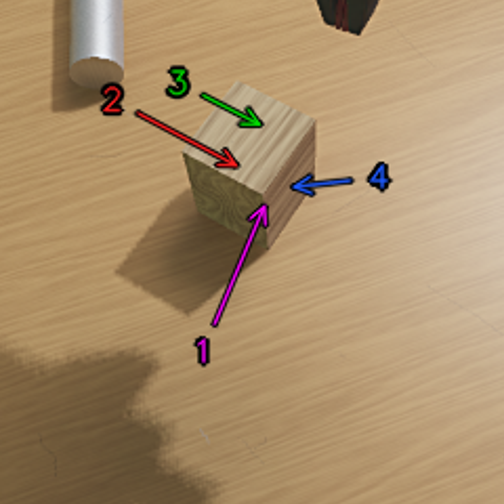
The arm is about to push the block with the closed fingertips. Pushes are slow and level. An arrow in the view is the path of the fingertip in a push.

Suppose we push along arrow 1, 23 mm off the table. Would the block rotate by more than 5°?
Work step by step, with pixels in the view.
The push goes from (214, 324) to (264, 206).
In the view, it goes mostly up.
The center of mass is at (253, 168).
The push's line passes right of the center of mass.
Pushing up, right of the center of mass, turns it counterclockwise.
Answer: Yes
